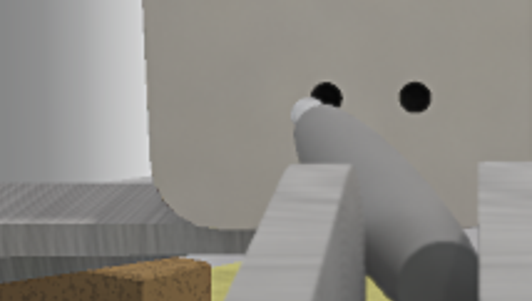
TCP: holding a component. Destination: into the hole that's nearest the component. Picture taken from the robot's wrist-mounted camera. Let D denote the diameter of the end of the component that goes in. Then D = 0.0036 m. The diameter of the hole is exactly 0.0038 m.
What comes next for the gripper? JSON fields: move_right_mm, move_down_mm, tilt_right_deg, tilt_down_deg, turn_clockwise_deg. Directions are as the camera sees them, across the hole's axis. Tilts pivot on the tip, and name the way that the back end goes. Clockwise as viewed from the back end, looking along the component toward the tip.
{"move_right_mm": 0.0, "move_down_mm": 1.4, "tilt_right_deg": -13, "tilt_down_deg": 1, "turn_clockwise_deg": 0}
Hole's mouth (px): (326, 98)
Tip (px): (308, 114)
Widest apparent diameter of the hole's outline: 33 px
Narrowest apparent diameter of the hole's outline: 32 px
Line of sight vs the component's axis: 11 deg
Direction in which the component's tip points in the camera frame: [-0.20, -0.18, 0.96]
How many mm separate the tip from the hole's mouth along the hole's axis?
Unclear from nearly end-on: about 8 to 26 mm. A look from the side would help.
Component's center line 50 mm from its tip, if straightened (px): (231, 234)
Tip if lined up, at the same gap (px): (308, 128)
